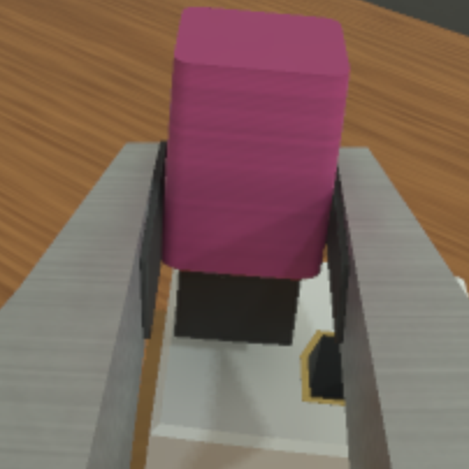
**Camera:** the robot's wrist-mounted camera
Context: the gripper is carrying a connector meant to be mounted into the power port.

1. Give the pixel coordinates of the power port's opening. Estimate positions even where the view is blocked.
(365,370)
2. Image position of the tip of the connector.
(233,309)
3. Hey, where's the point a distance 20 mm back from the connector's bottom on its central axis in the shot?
(247,177)
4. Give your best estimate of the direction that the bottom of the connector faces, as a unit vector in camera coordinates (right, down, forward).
[-0.08, 0.90, 0.42]
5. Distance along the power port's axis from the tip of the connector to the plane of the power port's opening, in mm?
4 mm
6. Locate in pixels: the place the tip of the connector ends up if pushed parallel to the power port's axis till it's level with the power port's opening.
(229,333)
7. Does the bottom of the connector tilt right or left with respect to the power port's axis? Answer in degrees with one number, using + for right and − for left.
2
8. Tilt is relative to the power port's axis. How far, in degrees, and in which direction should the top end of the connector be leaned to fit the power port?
2° to the right
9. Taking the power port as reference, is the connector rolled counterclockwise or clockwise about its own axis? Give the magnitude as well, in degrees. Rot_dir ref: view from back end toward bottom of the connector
0°
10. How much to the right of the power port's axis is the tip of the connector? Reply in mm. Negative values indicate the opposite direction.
-18
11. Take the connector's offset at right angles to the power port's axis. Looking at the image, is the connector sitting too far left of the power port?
Yes
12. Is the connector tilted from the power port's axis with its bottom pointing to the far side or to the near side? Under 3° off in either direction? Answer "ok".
Far side
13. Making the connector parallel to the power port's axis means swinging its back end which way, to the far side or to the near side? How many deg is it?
4° to the far side
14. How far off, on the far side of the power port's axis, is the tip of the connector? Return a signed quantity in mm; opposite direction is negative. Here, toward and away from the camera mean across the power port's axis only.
2
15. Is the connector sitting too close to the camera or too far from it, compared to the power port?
Too far
